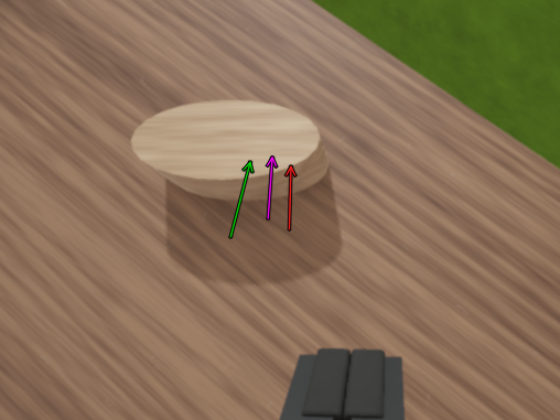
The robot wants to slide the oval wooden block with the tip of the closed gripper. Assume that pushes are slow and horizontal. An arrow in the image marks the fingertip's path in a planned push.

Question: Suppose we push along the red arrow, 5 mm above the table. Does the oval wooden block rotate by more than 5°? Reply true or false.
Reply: true
